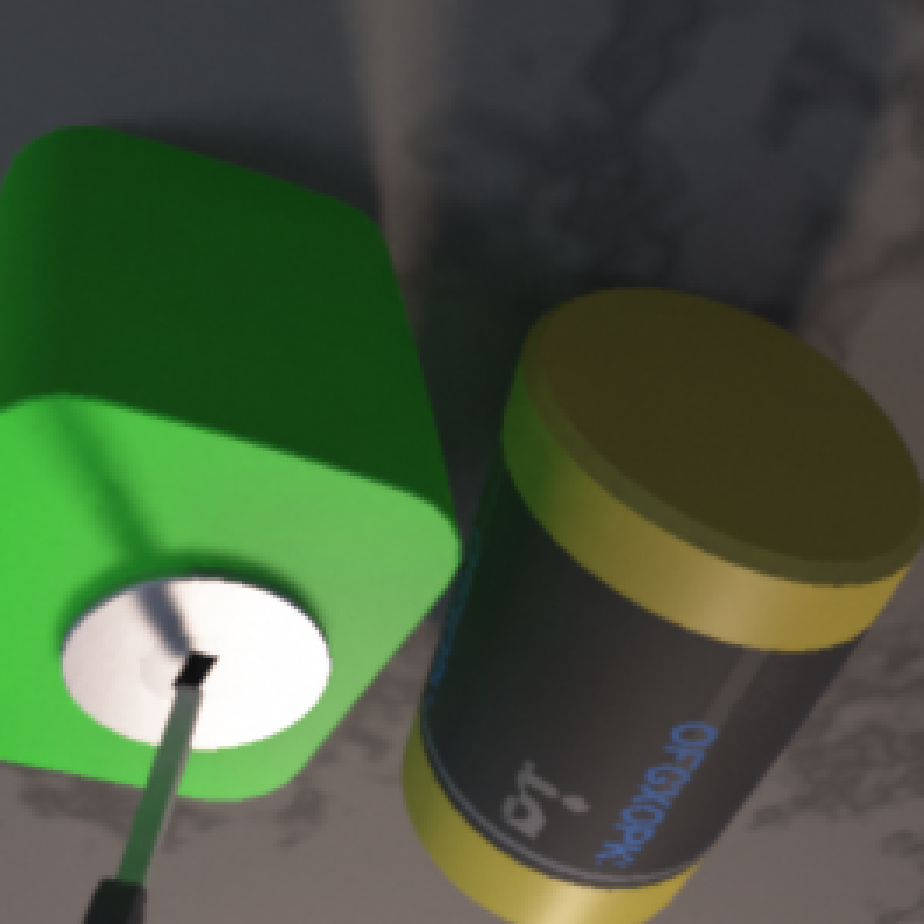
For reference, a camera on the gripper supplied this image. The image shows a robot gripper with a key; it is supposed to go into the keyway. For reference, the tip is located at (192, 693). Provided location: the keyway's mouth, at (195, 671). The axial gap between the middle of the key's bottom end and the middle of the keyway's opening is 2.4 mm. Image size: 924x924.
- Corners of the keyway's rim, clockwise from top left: (192, 648), (221, 655), (198, 693), (169, 686)
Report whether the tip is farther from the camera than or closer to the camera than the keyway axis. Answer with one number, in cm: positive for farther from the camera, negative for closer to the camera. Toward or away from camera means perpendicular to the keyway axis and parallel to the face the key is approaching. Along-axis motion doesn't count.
0.09
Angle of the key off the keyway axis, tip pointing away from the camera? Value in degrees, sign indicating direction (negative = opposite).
8
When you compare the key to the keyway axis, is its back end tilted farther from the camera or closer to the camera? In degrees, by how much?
Closer, 8 degrees
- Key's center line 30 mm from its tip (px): (127, 902)
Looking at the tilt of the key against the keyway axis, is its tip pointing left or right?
Right
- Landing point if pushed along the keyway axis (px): (192, 676)
